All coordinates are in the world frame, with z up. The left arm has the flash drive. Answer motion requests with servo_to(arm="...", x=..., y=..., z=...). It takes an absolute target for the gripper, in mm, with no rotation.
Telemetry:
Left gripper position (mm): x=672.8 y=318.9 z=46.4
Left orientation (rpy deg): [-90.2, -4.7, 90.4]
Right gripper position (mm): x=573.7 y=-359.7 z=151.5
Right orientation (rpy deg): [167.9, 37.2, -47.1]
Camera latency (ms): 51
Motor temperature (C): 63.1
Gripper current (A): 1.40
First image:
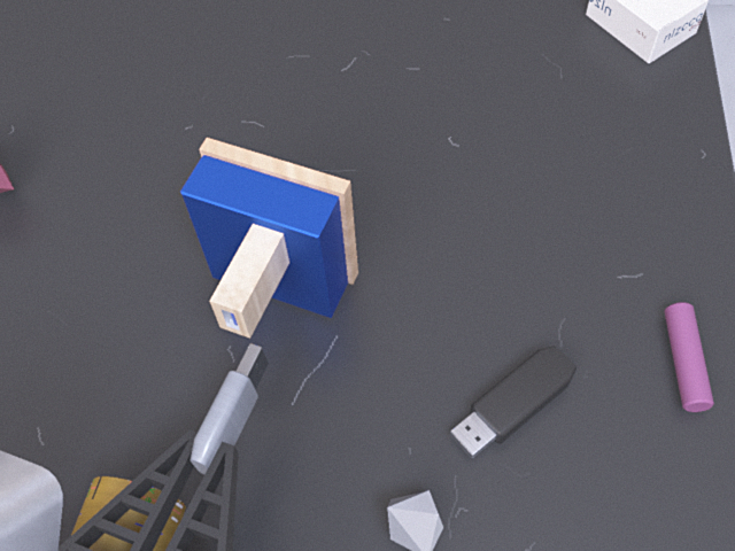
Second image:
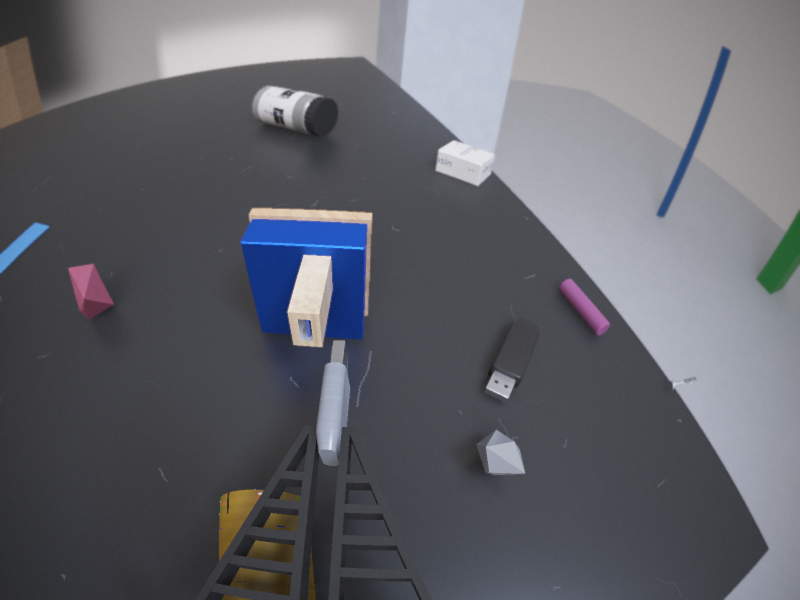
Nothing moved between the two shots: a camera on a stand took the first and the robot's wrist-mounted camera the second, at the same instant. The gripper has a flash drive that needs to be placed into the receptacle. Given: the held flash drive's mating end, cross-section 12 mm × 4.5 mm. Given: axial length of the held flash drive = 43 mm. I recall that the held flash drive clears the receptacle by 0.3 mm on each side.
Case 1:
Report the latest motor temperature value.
63.1 C
